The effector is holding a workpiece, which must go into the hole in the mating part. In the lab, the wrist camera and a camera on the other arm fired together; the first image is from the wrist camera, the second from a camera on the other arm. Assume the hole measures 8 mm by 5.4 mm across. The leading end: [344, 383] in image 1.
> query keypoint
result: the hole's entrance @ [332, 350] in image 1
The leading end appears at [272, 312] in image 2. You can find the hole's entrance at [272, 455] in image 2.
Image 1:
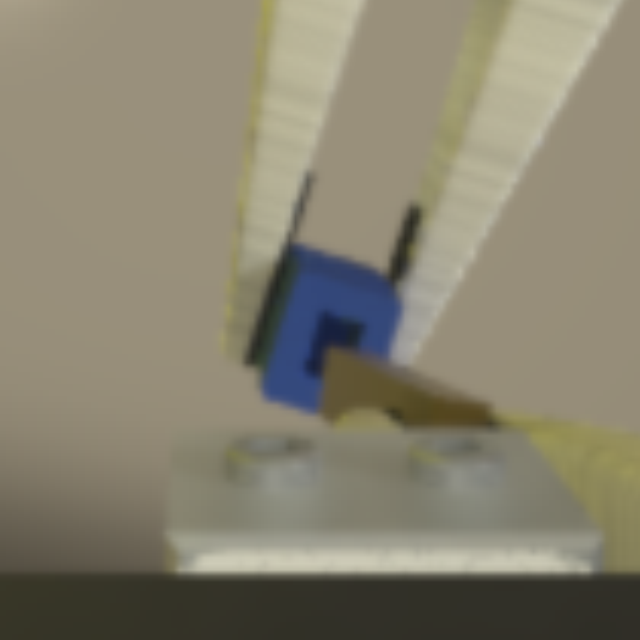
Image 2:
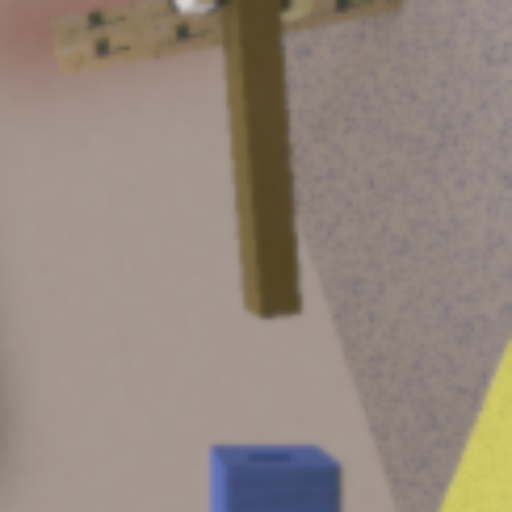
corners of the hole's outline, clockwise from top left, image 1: [321, 312], [363, 325], [343, 388], [301, 375]
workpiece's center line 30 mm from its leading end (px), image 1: [414, 422]
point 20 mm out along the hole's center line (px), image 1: [347, 388]
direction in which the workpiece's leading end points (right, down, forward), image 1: [-0.14, 0.08, 0.99]
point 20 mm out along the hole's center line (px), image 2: [272, 290]
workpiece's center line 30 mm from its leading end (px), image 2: [253, 58]
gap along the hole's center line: 17 mm
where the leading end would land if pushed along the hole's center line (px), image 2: [272, 454]
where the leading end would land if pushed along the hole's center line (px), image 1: [332, 350]

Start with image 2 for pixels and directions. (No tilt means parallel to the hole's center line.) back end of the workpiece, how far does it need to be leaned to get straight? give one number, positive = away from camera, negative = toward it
+9°

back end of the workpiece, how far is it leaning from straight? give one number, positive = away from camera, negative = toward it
-9°

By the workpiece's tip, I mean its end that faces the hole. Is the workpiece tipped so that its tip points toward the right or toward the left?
Its tip points toward the right.

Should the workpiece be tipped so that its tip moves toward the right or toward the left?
Its tip should move toward the left.

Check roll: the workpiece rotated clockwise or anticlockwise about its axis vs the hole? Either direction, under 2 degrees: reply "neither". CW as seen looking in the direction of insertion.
anticlockwise

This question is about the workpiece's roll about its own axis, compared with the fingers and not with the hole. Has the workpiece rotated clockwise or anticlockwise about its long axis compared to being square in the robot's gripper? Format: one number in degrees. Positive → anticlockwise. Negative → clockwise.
-9
